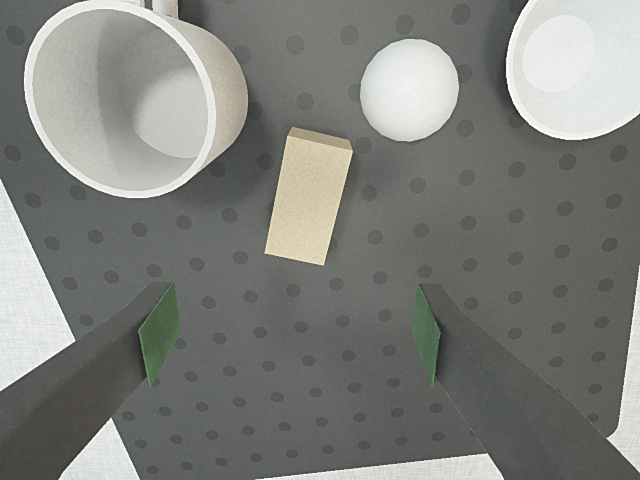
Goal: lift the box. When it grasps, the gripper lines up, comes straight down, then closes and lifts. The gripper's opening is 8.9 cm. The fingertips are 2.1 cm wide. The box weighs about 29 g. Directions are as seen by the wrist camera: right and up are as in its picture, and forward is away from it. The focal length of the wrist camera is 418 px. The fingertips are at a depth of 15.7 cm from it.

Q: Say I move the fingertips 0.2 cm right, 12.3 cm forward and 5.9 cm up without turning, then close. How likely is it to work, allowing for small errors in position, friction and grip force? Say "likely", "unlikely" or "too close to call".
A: likely
